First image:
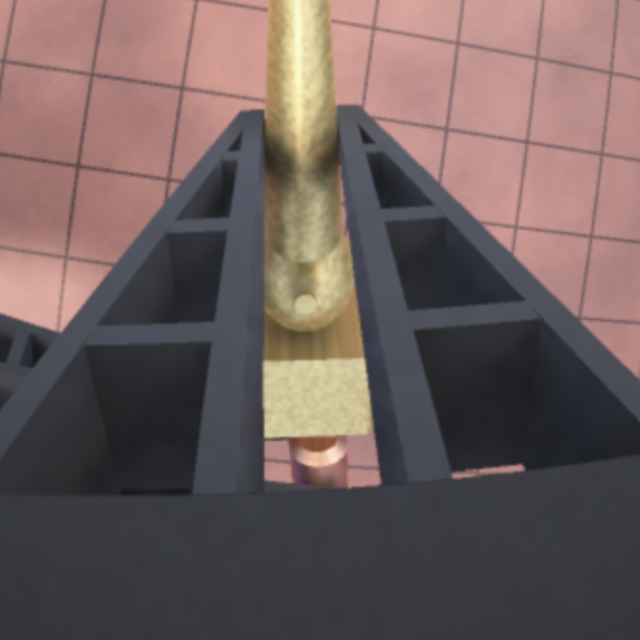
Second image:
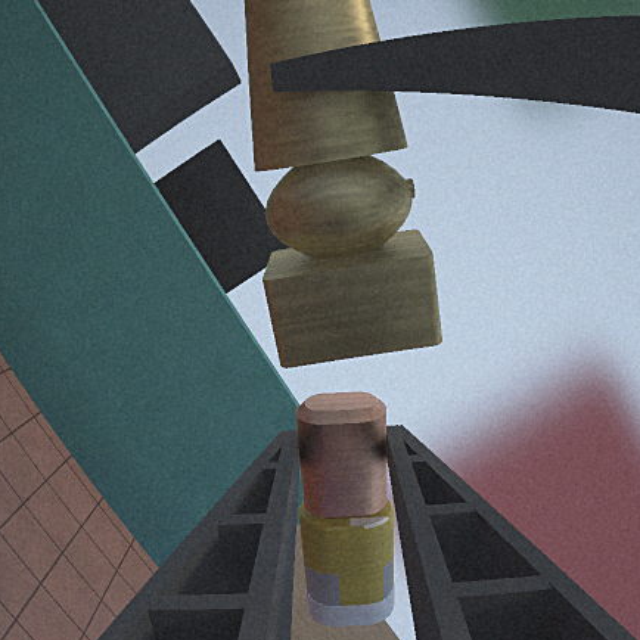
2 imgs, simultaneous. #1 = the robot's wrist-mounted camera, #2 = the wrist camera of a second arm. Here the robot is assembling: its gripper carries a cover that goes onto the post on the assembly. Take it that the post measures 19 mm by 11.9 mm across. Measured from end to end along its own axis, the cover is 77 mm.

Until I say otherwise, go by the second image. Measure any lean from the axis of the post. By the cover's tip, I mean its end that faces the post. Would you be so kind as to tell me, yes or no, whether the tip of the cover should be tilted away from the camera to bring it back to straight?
Yes
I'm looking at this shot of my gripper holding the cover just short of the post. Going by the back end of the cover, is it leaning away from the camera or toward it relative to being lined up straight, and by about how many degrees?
Away from the camera, 2°
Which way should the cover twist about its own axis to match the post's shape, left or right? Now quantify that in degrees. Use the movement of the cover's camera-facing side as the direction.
0 degrees
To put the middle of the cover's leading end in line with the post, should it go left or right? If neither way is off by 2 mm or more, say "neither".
Left
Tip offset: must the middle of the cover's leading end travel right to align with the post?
No
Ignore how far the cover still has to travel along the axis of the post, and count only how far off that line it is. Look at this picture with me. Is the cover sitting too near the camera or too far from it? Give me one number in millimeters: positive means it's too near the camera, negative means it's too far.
+1.6 mm
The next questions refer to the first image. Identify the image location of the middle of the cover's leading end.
(306, 387)
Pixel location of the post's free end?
(316, 425)
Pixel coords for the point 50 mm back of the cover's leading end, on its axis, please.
(301, 141)
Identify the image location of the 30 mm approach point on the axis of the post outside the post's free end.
(310, 313)
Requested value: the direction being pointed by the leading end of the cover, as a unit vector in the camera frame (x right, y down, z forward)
[0.00, 0.94, 0.35]
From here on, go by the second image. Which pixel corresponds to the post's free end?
(340, 401)
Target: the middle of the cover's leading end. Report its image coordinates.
(359, 335)
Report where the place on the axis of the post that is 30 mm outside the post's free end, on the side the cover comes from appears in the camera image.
(334, 261)
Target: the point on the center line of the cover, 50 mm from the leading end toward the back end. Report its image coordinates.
(318, 76)
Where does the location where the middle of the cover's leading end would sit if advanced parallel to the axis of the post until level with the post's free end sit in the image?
(361, 403)
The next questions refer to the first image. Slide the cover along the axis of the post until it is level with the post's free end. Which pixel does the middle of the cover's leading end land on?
(309, 441)
